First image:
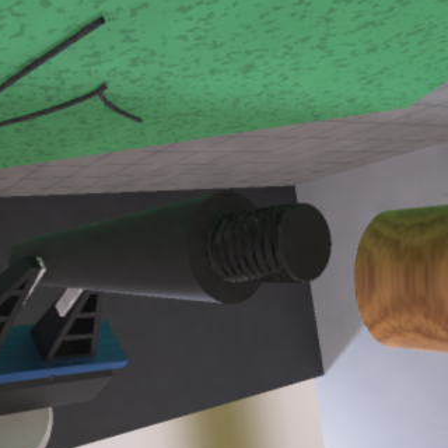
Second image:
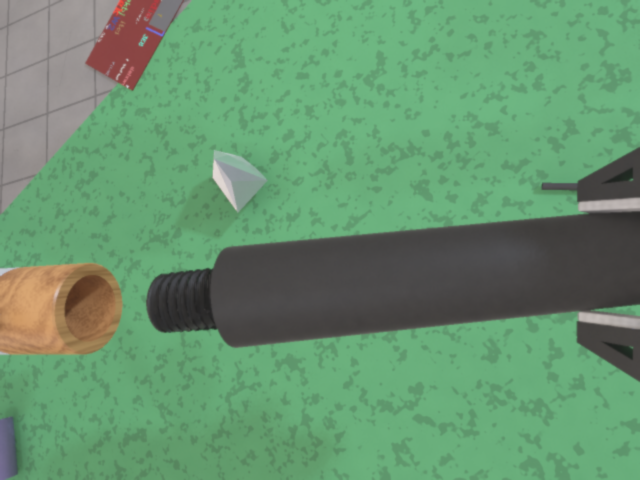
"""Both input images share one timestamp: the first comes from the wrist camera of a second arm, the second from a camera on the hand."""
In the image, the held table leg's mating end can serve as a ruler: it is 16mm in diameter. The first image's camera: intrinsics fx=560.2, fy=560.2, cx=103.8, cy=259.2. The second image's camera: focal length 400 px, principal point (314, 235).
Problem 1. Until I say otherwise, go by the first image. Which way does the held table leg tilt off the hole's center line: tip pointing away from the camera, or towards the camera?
Towards
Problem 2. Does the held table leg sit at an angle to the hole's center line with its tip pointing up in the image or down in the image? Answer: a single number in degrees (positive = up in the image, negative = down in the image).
0
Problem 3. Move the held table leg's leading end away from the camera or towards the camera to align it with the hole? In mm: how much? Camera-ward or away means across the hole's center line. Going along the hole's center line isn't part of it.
Towards, 0.2 mm
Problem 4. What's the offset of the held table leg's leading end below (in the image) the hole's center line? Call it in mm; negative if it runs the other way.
-7.0
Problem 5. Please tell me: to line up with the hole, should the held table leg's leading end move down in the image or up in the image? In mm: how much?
Down, 7.0 mm
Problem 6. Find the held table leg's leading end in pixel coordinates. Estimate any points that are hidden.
(307, 242)
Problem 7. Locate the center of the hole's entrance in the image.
(391, 278)
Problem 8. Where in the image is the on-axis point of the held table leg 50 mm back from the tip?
(152, 252)
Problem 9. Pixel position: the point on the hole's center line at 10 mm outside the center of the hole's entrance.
(337, 278)
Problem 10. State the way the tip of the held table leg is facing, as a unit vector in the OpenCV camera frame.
[0.52, -0.03, -0.85]
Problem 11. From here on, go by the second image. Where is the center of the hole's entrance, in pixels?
(92, 307)
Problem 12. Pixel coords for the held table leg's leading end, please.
(163, 303)
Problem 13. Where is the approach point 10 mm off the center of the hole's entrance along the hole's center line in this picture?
(125, 306)
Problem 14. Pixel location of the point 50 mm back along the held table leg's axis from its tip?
(350, 284)
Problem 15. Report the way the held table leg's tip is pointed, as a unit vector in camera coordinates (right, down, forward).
[-0.96, 0.13, 0.23]
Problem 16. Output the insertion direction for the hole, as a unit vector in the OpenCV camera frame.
[-0.97, 0.07, 0.23]
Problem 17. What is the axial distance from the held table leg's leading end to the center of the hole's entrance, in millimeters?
16.2 mm
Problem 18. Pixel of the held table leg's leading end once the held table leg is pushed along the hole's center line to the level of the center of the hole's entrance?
(111, 305)
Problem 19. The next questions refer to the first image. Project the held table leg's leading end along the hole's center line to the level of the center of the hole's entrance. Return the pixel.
(390, 237)
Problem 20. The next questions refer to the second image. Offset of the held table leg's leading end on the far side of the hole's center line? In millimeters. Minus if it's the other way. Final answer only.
7.0
